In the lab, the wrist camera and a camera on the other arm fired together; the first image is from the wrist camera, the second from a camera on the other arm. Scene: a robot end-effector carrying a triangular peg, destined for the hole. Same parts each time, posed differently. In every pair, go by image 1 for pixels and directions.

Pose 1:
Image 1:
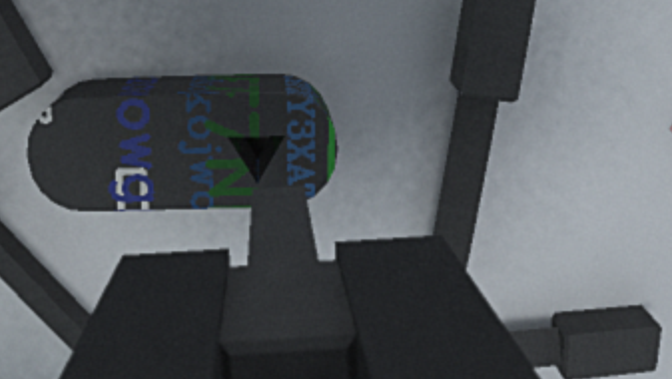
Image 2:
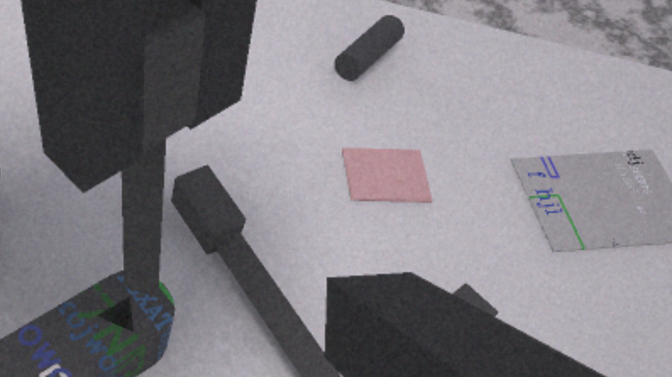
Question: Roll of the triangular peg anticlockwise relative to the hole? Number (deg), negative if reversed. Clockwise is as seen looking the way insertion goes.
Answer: 2
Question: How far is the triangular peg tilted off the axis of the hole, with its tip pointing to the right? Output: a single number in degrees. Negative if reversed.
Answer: 0
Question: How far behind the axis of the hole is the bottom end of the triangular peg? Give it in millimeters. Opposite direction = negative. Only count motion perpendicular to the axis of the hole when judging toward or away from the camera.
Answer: 4

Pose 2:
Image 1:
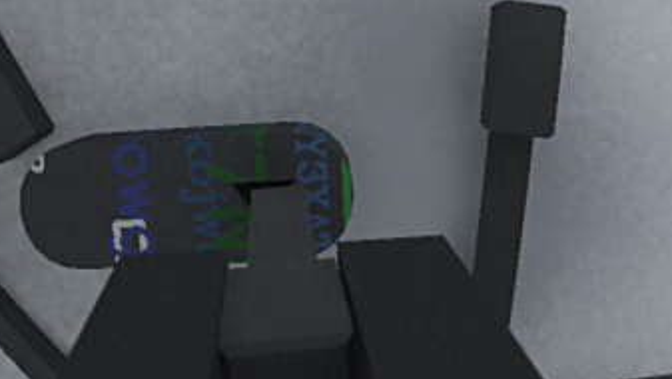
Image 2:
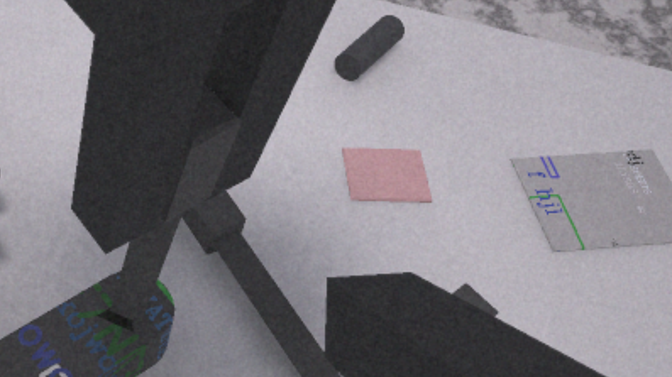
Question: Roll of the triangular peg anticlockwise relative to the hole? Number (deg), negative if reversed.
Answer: 3
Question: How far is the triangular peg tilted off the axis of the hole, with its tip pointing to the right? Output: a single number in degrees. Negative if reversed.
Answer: -4
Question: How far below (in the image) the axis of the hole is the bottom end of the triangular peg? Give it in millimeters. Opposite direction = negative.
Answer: 0

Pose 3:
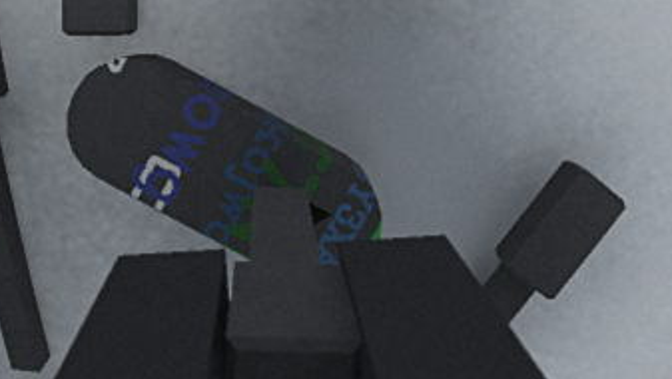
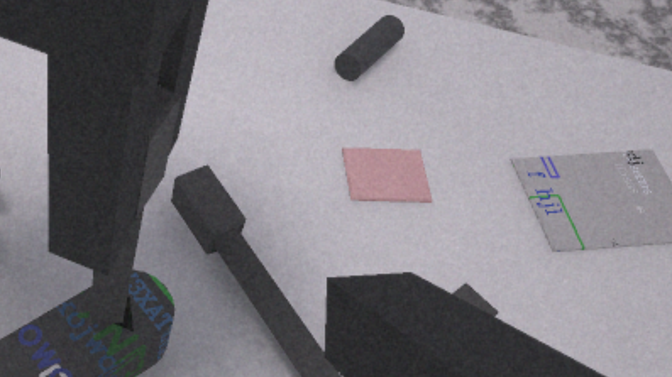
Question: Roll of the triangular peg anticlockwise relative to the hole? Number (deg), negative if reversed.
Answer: 26
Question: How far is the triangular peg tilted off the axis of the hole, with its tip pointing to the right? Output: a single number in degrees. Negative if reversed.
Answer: -2
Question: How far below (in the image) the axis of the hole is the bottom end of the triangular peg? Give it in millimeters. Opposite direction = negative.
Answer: -3
